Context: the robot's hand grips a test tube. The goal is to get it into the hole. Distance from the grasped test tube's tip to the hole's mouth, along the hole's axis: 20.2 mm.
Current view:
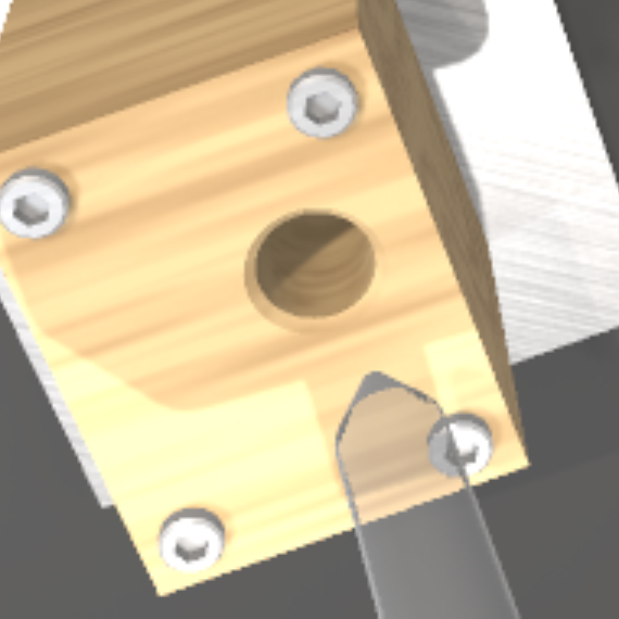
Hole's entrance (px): (315, 271)
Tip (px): (374, 383)
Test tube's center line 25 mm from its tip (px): (431, 565)
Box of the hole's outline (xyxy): [255, 218, 376, 324]
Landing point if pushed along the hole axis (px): (366, 262)

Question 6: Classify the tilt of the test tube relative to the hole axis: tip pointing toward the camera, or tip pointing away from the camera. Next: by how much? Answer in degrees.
Away, 1°

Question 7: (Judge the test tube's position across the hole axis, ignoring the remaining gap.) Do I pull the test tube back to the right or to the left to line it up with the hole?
left

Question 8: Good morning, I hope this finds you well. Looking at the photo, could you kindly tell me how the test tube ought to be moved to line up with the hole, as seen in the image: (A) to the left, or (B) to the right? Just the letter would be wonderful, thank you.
A

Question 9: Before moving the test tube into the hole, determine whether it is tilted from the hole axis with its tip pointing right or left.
Left

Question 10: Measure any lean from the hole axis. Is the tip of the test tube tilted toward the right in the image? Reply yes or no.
no

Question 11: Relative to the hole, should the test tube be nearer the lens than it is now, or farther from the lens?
Farther

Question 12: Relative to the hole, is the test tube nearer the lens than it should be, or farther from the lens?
Nearer
